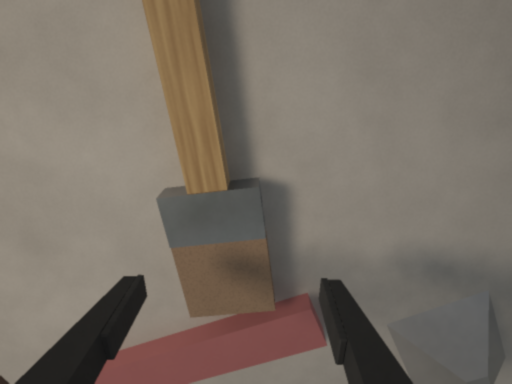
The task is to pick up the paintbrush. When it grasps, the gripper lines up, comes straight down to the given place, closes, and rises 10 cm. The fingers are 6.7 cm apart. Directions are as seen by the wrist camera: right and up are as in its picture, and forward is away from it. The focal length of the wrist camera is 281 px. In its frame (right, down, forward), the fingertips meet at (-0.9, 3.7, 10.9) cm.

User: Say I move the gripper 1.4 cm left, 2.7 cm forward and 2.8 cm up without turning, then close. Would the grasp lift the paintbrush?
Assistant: Yes.

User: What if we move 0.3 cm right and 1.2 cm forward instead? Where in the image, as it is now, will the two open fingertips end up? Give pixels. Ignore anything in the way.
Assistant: (164, 275) and (319, 278)
